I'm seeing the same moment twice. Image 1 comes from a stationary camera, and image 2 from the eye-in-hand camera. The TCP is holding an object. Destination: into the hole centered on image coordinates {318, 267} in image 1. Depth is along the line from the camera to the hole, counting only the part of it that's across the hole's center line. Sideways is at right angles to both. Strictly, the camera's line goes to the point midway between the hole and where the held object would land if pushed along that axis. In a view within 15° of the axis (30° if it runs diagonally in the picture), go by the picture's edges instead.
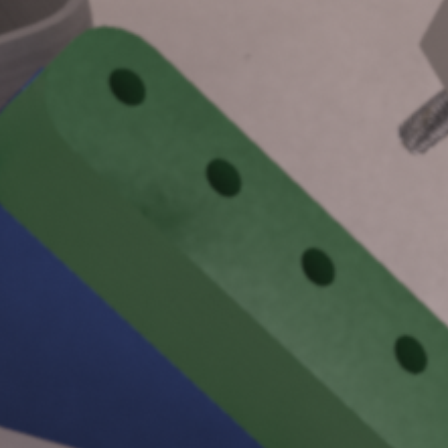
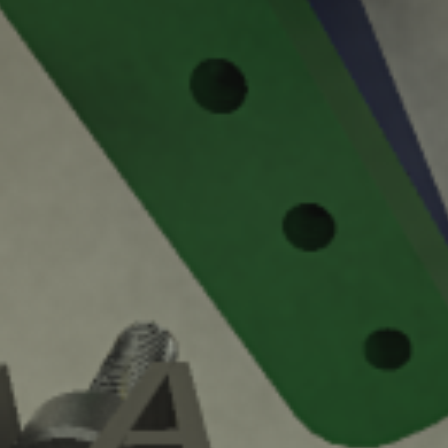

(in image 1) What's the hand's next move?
Move the object 8.1 mm down in the image and 9.7 mm farther from the camera. Then slide it straight in.
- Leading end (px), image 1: [411, 138]
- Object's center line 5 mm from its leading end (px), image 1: [431, 122]
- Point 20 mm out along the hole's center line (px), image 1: [389, 218]
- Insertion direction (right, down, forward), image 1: [-0.55, 0.43, 0.72]
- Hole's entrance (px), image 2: [309, 227]
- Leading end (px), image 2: [148, 347]
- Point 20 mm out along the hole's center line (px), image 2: [293, 295]
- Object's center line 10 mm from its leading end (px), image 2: [120, 401]
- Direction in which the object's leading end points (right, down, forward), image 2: [-0.02, -0.45, 0.89]
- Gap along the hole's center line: 42.0 mm
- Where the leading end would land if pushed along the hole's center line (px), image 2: [223, 186]
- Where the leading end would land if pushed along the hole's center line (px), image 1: [256, 251]
